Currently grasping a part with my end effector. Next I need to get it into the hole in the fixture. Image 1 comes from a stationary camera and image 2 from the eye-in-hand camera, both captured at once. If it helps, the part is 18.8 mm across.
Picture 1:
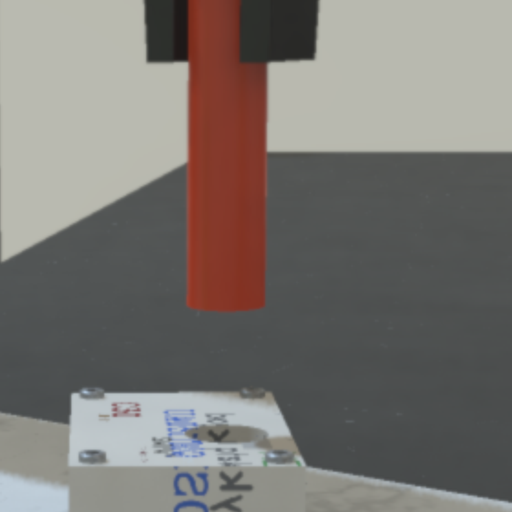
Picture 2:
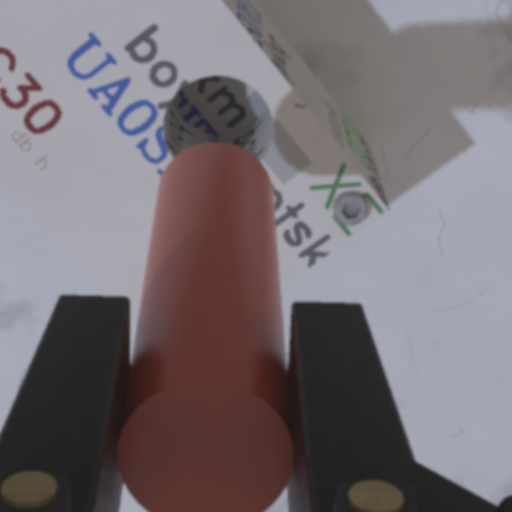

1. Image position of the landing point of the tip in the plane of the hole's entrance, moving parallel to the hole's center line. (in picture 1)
(224, 434)
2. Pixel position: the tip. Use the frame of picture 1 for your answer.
(225, 305)
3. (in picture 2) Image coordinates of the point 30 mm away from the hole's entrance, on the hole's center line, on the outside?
(215, 187)
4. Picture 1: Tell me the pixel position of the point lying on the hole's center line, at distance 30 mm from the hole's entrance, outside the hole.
(227, 313)
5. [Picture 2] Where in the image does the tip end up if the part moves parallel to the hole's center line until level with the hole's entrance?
(218, 132)
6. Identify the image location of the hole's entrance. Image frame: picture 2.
(218, 128)
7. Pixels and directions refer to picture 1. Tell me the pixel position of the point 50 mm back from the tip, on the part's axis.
(227, 97)
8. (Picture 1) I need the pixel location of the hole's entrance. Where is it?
(226, 433)
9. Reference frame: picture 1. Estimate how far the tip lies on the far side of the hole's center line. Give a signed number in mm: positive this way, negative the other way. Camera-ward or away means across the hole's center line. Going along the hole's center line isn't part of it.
-0.6
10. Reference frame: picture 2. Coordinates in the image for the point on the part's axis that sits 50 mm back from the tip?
(210, 343)
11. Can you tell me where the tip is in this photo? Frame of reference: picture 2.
(215, 196)
